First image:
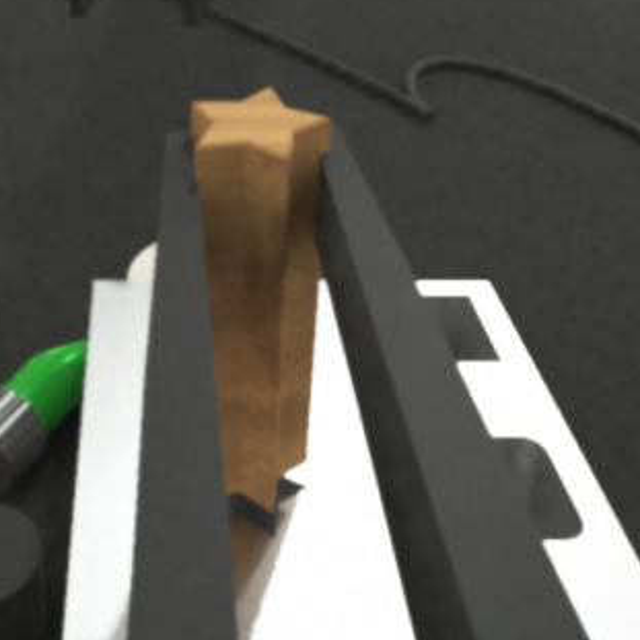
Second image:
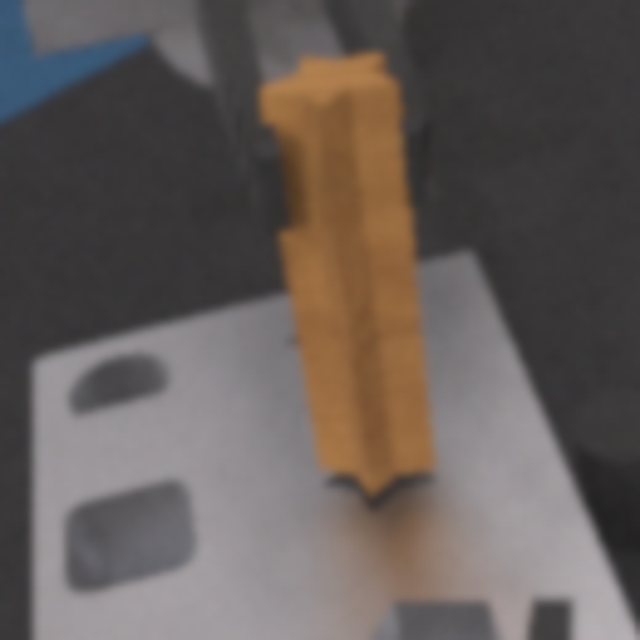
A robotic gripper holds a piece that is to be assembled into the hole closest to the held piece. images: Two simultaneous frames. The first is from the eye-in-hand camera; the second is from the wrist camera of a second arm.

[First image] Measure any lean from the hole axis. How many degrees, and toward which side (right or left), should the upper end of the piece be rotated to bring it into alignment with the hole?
3° to the right
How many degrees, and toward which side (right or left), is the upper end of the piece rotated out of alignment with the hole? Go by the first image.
3° to the left
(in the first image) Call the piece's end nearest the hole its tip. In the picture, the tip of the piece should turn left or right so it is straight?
left
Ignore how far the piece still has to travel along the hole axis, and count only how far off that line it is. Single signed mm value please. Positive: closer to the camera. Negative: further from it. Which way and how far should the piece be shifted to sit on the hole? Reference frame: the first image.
2
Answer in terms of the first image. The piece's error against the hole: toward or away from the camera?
Away
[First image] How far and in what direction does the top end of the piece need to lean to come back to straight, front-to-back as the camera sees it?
3° away from the camera
